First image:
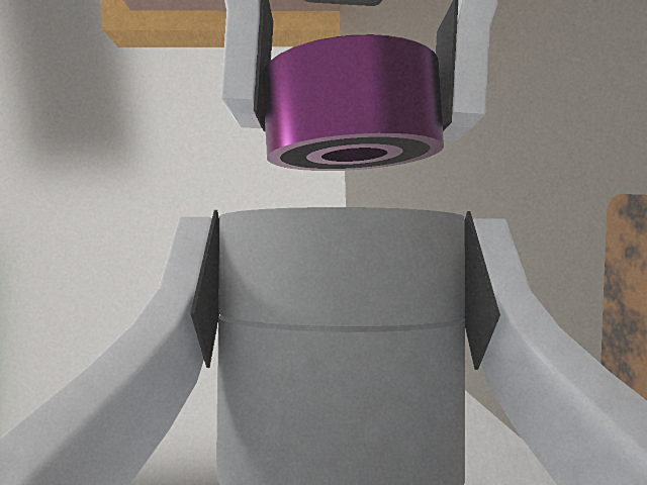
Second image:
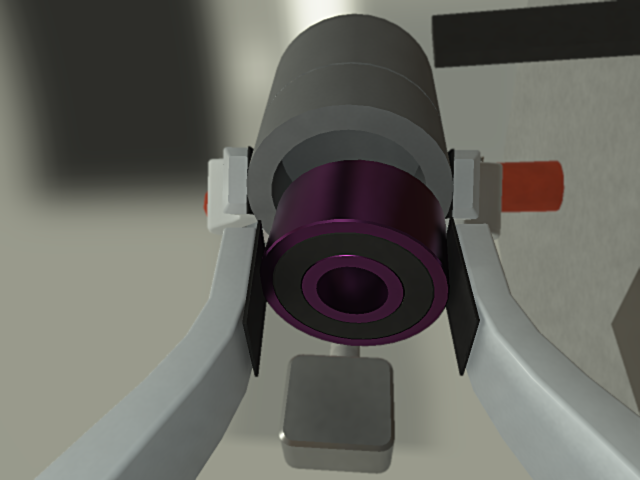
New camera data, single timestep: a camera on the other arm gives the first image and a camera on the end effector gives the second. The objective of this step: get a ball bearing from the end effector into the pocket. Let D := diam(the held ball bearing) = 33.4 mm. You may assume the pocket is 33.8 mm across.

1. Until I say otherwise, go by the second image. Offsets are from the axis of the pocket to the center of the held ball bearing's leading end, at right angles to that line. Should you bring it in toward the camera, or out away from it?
Out away from it

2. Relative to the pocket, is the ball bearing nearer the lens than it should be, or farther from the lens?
Nearer

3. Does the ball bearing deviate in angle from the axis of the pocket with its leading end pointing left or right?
right

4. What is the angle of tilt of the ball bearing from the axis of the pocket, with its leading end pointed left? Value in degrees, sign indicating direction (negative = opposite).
-4
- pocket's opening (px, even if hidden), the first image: (341, 218)
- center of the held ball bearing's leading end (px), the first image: (354, 155)
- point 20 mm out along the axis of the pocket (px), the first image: (341, 112)
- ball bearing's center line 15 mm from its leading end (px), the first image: (349, 77)
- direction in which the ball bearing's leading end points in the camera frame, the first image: [0.06, 1.00, -0.04]
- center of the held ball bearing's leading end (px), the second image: (359, 229)
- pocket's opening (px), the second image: (348, 196)
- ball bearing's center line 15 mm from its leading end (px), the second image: (352, 286)
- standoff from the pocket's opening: 1.24 cm
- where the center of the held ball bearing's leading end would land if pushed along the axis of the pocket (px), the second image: (359, 190)
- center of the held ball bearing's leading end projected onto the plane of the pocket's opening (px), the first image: (354, 219)

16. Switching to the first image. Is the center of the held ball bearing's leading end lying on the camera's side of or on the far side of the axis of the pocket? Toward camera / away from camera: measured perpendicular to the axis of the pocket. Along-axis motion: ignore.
far side

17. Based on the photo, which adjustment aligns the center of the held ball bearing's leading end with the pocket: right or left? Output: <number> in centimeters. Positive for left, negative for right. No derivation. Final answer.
+0.24

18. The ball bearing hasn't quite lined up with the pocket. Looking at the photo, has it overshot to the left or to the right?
It has overshot to the right.
